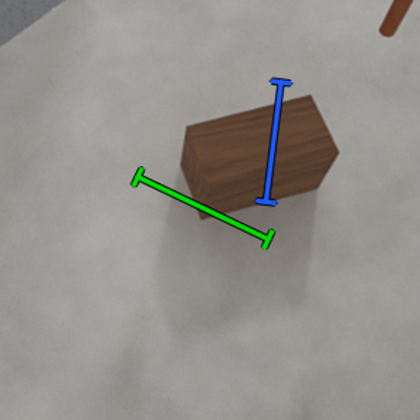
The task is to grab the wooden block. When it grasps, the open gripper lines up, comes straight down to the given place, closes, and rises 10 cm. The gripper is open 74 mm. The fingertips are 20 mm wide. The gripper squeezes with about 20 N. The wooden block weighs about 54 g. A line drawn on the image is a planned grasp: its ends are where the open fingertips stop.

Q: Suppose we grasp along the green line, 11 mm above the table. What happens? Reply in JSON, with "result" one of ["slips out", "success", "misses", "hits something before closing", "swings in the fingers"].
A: {"result": "slips out"}
